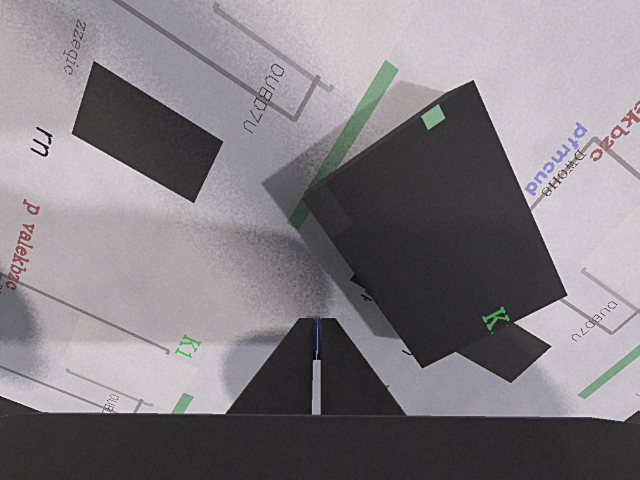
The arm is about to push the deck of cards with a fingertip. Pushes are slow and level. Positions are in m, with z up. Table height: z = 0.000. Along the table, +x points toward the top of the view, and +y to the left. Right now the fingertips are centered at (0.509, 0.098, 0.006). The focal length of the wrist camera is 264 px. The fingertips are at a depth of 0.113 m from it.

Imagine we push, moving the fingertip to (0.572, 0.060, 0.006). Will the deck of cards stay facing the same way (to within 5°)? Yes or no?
No

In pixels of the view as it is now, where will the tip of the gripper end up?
(424, 168)
